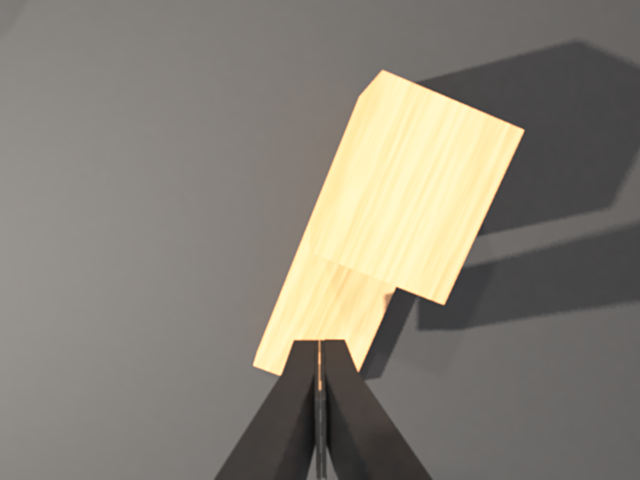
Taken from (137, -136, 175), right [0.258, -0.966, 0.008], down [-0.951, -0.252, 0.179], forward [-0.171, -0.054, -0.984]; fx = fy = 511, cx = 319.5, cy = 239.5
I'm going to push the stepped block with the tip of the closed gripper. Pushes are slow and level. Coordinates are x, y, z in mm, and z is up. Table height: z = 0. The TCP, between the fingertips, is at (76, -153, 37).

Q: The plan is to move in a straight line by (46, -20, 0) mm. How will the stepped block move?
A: It slides, and turns counterclockwise by about 25° (seen from above).

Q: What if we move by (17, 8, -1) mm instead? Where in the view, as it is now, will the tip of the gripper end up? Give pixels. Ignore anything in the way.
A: (308, 308)

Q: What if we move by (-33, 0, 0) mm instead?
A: (291, 471)
